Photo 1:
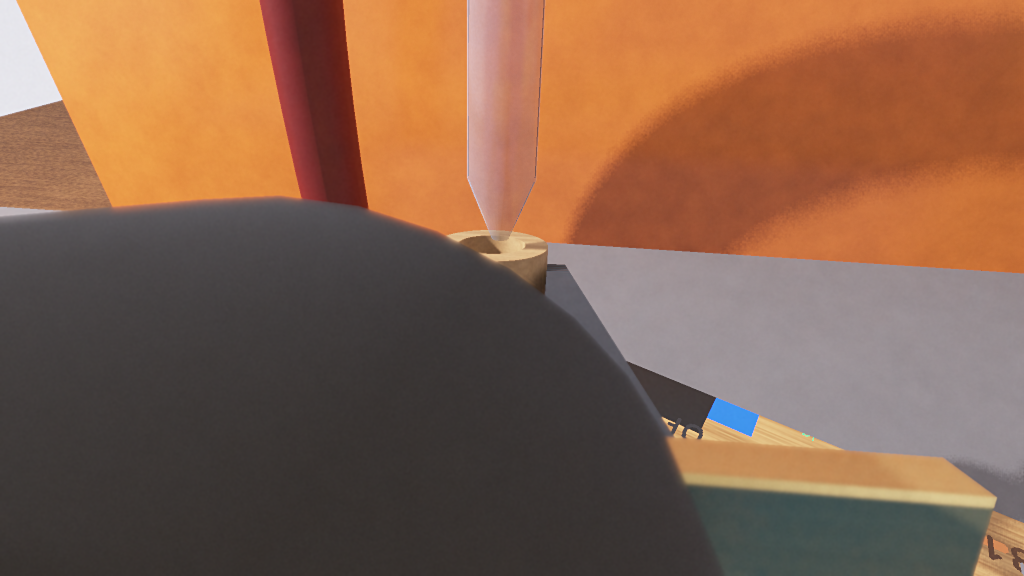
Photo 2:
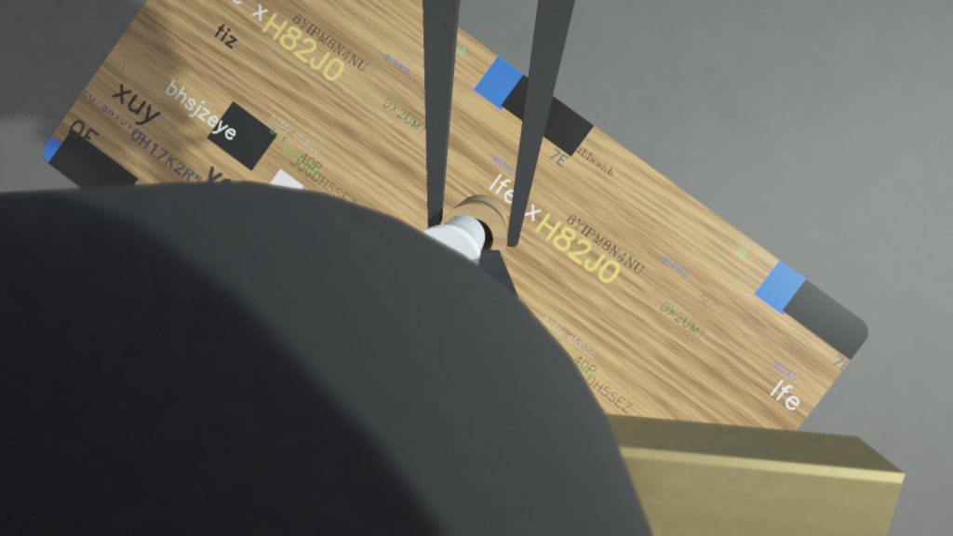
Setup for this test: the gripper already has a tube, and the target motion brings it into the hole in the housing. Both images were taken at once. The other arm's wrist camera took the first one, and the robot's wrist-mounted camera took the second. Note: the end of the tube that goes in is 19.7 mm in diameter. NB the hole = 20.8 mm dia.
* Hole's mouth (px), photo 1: [491, 244]
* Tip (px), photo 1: [500, 238]
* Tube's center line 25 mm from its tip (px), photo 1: [502, 152]
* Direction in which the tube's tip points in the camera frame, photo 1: [-0.03, 0.93, 0.38]
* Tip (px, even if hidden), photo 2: [466, 232]
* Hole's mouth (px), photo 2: [472, 239]
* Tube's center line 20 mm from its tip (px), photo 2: [462, 237]
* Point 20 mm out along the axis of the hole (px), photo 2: [468, 246]
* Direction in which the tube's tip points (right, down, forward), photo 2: [0.07, -0.20, 0.98]
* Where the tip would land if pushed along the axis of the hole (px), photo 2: [467, 231]
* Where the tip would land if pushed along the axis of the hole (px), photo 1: [499, 247]
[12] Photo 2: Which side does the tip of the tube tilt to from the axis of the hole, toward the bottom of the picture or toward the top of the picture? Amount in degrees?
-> 1.3° down
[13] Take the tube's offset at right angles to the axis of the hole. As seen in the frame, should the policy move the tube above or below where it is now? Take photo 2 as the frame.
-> Below
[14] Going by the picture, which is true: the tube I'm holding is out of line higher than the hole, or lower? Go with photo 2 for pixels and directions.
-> higher
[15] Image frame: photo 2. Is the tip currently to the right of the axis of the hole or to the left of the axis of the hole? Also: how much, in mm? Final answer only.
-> 2.5 mm left
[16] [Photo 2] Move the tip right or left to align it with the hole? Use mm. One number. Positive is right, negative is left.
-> 2.5
